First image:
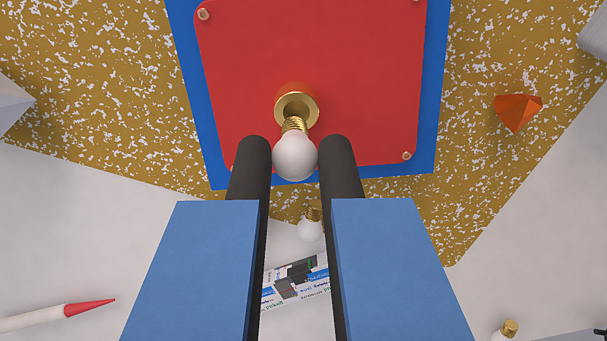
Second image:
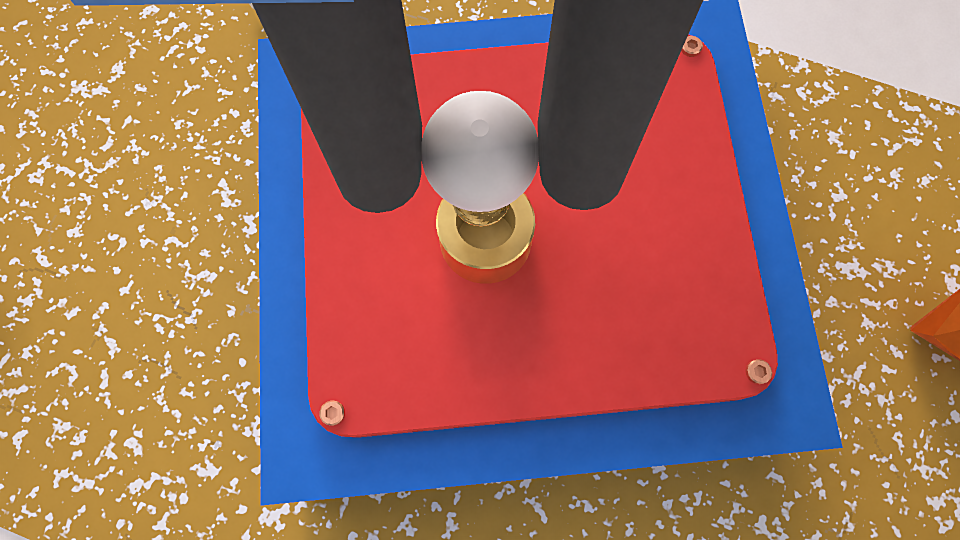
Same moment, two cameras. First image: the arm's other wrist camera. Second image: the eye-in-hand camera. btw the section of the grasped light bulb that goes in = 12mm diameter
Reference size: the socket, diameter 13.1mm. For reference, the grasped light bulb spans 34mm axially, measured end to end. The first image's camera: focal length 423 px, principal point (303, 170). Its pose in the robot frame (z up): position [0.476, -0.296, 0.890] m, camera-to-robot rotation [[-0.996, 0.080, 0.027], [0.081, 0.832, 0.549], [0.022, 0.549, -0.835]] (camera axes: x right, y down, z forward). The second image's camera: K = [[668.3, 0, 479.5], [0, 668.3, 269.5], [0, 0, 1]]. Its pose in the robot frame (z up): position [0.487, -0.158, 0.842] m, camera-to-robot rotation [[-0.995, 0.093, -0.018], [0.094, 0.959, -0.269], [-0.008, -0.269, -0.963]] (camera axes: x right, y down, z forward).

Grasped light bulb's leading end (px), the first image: (294, 126)
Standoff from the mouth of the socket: 14 mm
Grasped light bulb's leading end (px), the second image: (481, 198)
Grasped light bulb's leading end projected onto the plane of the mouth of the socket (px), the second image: (481, 222)
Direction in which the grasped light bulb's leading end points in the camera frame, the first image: [-0.02, -0.60, 0.80]
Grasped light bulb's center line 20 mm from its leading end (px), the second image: (480, 162)

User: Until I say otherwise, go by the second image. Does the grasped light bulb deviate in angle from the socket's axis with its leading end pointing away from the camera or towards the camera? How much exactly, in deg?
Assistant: 4 deg away

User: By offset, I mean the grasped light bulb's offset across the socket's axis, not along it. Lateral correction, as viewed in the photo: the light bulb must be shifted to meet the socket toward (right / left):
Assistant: Right

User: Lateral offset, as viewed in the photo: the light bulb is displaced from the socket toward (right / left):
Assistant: Left
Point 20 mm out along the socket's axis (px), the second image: (485, 184)
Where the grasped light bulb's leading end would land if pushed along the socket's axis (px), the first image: (294, 113)
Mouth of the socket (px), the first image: (296, 112)
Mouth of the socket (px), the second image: (485, 220)
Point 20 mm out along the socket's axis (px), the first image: (296, 132)
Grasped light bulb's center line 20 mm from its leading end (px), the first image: (294, 151)

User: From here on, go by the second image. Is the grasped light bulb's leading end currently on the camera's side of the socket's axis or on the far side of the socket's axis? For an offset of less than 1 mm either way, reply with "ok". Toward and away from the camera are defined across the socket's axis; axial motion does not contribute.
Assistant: ok

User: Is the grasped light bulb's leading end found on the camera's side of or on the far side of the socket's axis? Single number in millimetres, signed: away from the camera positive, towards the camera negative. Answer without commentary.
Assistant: 0
